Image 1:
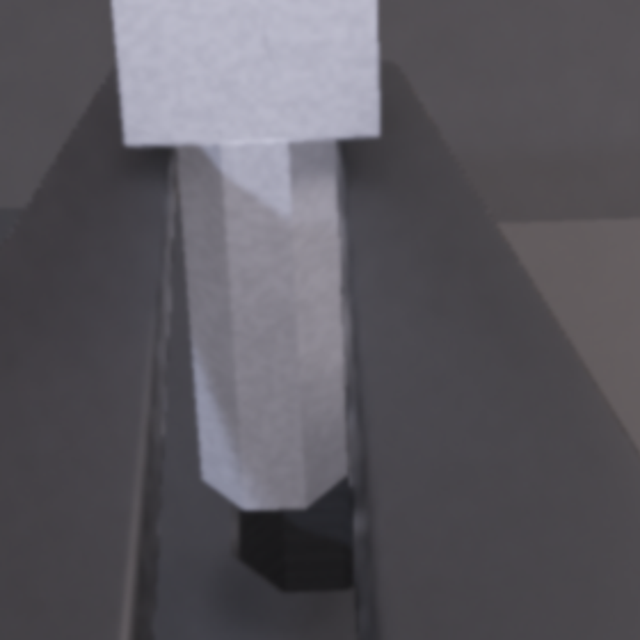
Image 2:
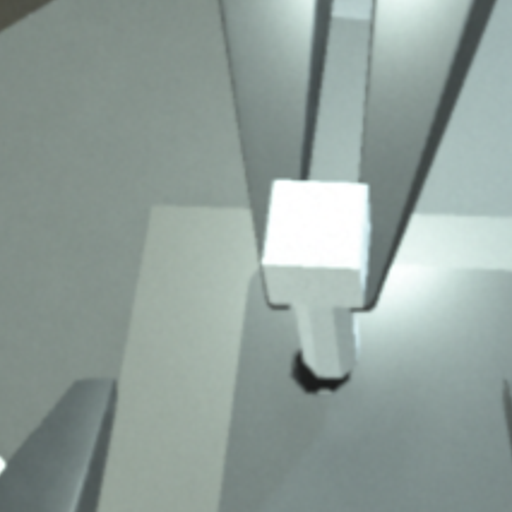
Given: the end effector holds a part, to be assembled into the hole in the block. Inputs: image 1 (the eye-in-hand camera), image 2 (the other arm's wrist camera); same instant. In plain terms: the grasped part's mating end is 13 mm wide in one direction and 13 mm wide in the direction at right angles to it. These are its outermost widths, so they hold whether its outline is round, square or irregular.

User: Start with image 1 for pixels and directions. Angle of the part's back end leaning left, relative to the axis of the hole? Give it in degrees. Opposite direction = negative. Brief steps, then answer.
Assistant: Tip at (275, 459)
30 mm back along its center line: (259, 194)
If it were straight, that would be at (262, 196)
The difference has a component of 2.6 px left
At about 11.88 px/mm, that's 2.6 / 11.88 = 0.2 mm
Its back end leans asin(0.2 / 30) = 0° that way
So: 0

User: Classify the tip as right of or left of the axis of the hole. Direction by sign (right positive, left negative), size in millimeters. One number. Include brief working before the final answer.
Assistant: Tip at (275, 459), hole at (313, 525)
Gap along the axis ≈ 8.1 mm
Pushed straight in, it lands at (278, 524)
Its miss has a component of 35.0 px left
Scale that way ≈ 10.82 px/mm
Offset = 35.0 / 10.82 = 3.2 mm
So: -3.2
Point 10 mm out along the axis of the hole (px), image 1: (310, 445)
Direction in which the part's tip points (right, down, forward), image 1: [0.05, 0.89, 0.45]
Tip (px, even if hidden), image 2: (332, 353)
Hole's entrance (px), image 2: (321, 367)
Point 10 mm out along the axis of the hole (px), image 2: (318, 348)
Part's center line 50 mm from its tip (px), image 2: (318, 248)
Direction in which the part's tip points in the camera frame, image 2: [0.07, 0.54, 0.84]
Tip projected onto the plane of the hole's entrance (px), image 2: (334, 368)

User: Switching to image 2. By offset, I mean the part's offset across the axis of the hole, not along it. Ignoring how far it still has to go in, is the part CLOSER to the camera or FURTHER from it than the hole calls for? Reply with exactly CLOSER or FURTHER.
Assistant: CLOSER
